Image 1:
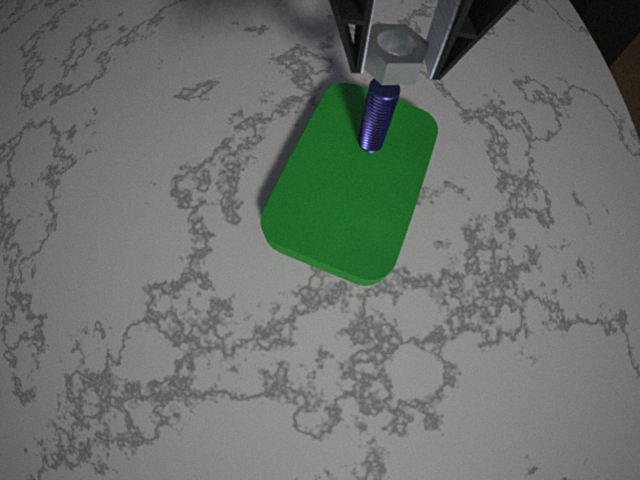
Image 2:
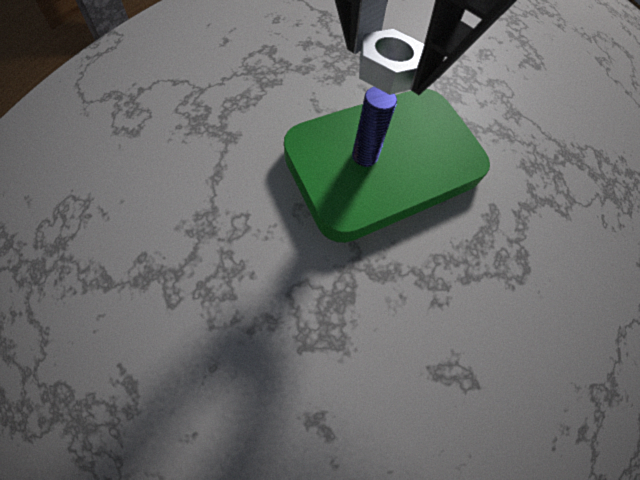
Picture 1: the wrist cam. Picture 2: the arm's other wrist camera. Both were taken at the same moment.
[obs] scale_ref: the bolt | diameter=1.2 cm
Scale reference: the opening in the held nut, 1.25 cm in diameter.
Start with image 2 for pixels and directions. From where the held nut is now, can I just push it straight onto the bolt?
Yes. It's lined up and straight, so guide it straight on.

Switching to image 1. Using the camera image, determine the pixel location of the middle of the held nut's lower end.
(391,64)

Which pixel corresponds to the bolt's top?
(385,86)

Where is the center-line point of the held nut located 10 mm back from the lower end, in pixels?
(396,42)

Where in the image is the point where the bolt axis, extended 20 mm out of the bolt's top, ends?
(395,47)

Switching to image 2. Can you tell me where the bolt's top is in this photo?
(381,96)

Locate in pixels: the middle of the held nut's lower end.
(388,72)

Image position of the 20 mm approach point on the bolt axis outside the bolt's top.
(392,54)

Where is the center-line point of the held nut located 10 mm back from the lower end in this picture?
(394,49)

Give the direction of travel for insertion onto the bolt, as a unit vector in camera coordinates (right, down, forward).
[-0.04, 0.35, 0.93]

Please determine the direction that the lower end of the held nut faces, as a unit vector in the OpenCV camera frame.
[-0.04, 0.35, 0.94]

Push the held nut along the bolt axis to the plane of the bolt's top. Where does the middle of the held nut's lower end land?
(381,96)

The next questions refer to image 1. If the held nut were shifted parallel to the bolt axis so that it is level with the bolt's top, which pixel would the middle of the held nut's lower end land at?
(385,87)
